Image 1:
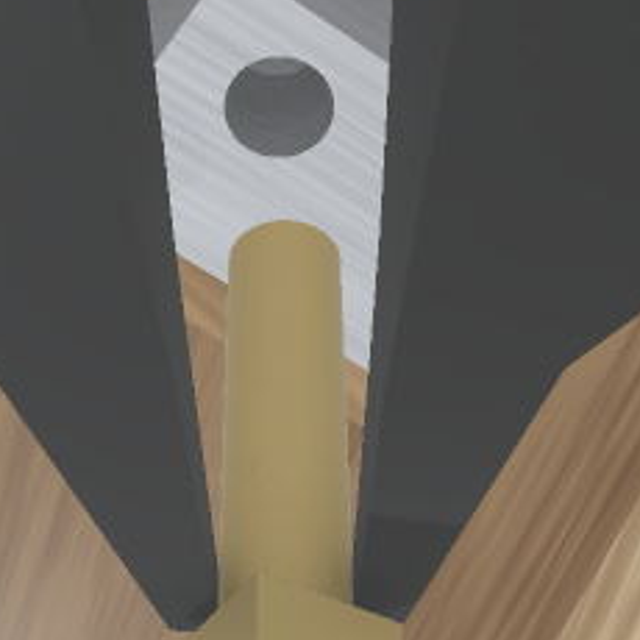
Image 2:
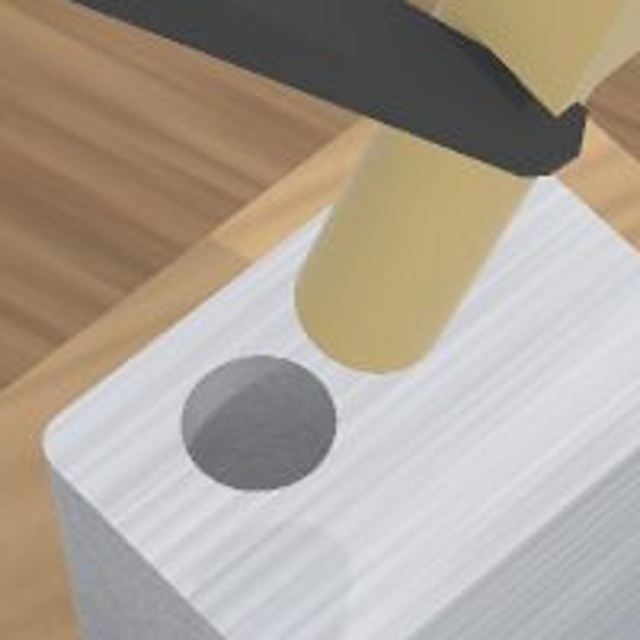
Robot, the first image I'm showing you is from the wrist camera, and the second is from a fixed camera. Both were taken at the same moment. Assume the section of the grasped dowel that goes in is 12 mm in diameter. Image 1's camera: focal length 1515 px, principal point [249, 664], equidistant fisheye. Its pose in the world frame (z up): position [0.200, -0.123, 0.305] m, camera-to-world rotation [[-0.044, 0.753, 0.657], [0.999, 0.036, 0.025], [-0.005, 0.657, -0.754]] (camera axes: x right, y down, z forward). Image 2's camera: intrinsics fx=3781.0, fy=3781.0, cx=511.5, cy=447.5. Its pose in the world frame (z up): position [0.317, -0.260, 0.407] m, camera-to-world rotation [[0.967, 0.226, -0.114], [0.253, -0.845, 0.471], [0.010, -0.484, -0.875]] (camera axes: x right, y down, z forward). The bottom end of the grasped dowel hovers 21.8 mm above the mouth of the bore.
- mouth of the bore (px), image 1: [279, 107]
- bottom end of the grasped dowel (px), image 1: [284, 262]
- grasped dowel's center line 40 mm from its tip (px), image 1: [285, 562]
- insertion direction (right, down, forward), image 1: [0.00, -0.66, 0.75]
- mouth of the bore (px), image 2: [258, 422]
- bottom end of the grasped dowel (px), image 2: [369, 303]
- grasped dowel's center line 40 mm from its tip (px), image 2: [516, 44]
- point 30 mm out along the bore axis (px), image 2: [239, 227]
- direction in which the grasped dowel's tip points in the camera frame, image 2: [-0.28, 0.41, 0.87]
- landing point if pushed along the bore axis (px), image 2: [375, 441]
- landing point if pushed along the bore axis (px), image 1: [281, 183]
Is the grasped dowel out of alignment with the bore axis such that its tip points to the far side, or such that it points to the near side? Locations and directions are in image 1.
near side
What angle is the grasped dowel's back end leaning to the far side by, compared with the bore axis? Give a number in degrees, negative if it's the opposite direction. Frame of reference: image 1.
16
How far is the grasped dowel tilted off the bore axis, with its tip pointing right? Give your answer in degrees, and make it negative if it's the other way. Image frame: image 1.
1
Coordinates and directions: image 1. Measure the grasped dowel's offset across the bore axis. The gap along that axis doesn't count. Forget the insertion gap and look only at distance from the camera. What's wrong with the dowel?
Too far from the camera.
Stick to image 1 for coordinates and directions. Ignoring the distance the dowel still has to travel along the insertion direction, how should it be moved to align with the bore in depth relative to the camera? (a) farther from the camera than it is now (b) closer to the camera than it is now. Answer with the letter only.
b
